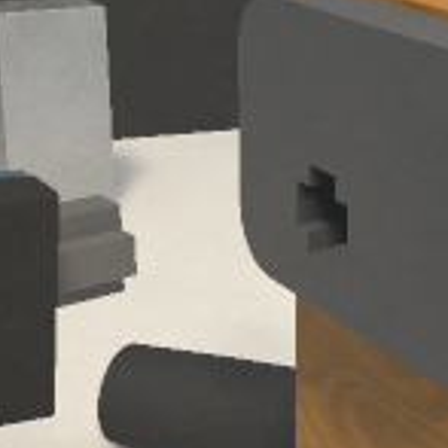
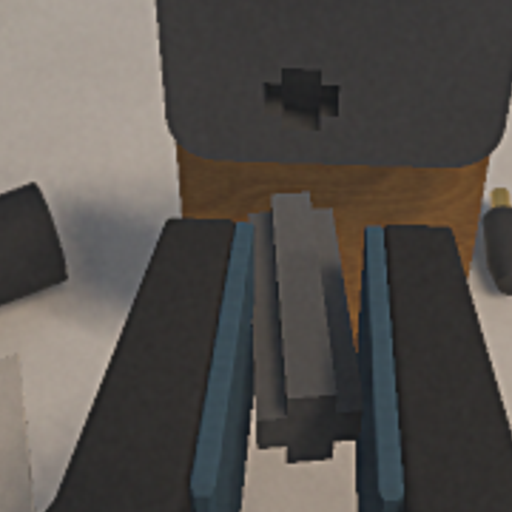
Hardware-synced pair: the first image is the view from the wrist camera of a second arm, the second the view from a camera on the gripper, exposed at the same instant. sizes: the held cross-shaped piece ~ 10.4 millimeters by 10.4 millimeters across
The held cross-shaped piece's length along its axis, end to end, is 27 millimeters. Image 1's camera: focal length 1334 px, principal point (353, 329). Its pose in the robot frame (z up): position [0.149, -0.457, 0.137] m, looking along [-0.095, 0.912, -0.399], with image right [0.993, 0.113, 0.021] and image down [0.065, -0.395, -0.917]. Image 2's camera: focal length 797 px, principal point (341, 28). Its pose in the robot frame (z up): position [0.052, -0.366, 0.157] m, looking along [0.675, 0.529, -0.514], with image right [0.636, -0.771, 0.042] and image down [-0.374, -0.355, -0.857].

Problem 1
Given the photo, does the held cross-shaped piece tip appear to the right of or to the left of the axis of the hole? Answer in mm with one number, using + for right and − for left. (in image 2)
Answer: -0.2

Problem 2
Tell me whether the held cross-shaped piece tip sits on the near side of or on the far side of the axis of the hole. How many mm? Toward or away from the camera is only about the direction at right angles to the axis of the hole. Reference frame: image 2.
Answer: near side, 1.3 mm

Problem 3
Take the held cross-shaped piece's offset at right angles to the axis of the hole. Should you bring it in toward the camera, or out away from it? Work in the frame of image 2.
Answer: Out away from it

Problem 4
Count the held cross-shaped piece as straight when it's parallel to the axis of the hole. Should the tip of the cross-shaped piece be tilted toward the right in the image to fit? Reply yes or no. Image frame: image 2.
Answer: yes

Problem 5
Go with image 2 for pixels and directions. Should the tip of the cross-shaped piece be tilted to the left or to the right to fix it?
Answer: The tip should be tilted to the right.

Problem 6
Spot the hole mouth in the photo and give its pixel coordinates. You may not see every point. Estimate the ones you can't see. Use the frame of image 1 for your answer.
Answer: (321, 215)

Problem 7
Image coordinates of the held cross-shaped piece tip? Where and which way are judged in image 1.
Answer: (111, 243)

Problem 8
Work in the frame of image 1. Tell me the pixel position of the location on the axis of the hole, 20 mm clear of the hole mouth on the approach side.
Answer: (177, 242)

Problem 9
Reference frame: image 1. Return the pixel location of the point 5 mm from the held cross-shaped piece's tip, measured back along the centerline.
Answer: (73, 251)

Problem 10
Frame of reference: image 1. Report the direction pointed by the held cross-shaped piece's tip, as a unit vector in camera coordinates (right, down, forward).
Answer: [0.76, -0.24, 0.60]

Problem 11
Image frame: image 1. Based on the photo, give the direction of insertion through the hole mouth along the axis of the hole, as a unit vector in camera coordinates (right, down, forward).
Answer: [0.84, -0.20, 0.51]

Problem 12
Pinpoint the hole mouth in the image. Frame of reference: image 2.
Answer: (300, 100)

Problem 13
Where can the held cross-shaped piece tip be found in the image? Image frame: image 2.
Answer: (290, 224)

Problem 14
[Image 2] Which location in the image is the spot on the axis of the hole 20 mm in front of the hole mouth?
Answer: (294, 188)

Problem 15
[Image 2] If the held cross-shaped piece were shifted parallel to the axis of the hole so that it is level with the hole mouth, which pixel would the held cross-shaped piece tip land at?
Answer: (299, 93)

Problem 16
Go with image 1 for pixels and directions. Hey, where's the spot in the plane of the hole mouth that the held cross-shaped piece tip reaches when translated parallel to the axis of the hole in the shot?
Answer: (320, 205)

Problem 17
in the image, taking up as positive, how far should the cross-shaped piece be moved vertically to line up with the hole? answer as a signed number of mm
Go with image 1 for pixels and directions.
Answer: -1.3 mm
